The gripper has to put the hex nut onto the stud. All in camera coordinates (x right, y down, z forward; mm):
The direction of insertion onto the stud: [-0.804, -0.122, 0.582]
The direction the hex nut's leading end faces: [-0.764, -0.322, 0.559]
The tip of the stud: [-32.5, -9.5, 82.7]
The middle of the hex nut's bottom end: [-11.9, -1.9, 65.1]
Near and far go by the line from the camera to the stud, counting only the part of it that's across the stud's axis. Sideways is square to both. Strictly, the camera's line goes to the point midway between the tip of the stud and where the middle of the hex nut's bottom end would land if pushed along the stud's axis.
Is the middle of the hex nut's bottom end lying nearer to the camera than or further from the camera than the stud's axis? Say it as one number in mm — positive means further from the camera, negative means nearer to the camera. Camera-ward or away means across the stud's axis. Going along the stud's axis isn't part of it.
-2
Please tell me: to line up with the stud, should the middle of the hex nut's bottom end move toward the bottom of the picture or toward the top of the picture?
Up
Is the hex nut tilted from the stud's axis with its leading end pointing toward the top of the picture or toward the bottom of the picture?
Up
